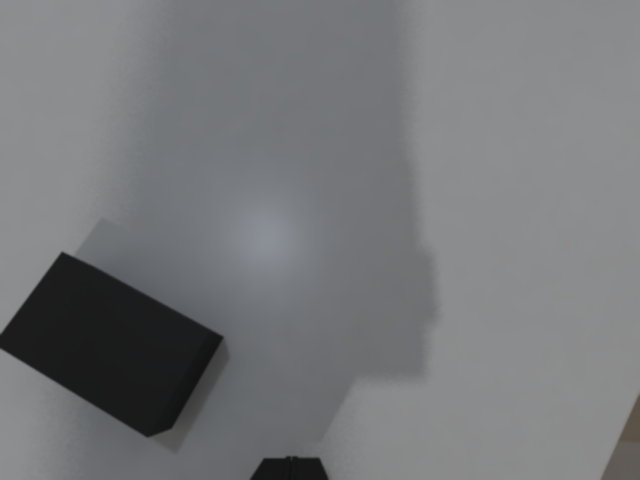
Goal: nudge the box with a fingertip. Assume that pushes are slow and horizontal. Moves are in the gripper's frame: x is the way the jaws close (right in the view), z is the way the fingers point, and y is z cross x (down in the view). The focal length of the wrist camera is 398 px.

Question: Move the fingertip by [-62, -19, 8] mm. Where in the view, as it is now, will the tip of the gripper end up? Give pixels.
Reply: [106, 404]

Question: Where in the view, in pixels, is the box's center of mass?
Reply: [116, 340]

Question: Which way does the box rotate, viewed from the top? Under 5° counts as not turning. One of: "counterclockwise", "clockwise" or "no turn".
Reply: clockwise
